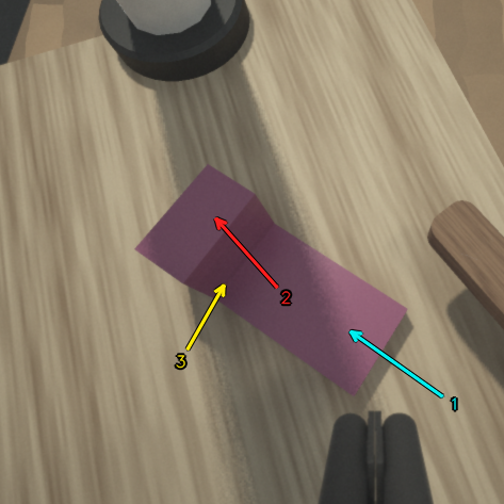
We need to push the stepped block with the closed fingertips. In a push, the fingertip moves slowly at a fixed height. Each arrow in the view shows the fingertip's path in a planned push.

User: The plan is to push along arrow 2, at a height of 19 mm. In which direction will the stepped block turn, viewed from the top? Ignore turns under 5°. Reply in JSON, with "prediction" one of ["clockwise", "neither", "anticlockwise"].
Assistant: {"prediction": "neither"}
